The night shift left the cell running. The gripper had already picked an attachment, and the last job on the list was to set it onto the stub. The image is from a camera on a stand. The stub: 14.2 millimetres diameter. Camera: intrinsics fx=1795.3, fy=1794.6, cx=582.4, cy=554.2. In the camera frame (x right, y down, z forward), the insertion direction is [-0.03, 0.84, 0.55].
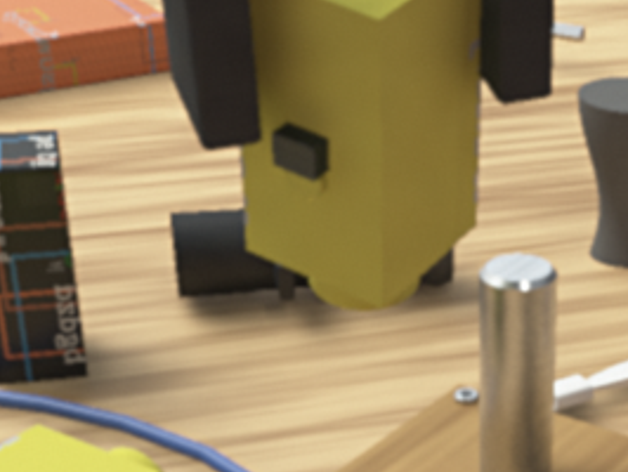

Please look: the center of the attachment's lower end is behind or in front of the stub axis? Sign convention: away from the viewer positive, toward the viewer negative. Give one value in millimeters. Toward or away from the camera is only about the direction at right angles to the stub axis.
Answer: -10.0
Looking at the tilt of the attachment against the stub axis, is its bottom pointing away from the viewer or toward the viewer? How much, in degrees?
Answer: Away, 13°
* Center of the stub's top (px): [518, 267]
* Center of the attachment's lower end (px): [364, 278]
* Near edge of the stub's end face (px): [520, 281]
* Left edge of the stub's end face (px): [486, 267]
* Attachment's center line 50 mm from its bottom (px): [359, 16]
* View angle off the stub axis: 66°
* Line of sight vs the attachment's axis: 53°
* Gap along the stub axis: 2.3 mm
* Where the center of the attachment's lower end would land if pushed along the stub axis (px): [364, 290]
